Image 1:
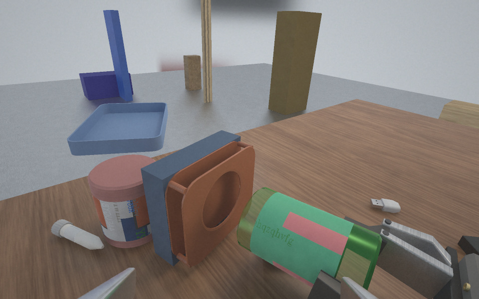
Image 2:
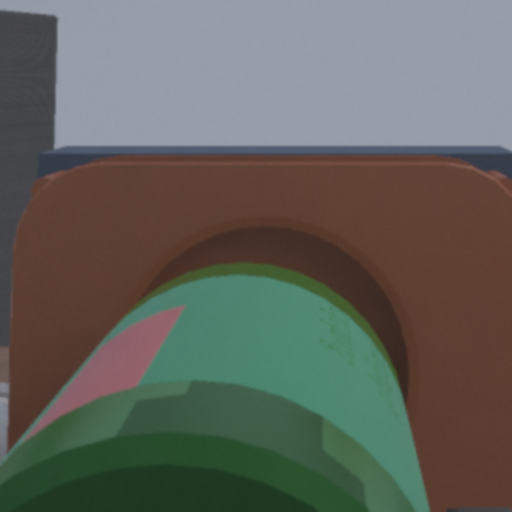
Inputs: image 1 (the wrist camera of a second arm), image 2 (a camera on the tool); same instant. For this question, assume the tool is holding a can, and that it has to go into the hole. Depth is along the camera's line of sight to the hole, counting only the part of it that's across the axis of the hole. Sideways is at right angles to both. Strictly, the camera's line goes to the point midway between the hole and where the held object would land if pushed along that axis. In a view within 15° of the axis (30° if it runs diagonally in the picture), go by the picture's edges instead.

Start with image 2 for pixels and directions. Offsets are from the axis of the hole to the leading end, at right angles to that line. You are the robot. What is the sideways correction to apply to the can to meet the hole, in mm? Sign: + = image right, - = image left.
+1.5 mm
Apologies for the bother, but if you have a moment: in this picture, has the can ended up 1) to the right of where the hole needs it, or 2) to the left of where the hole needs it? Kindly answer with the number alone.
2
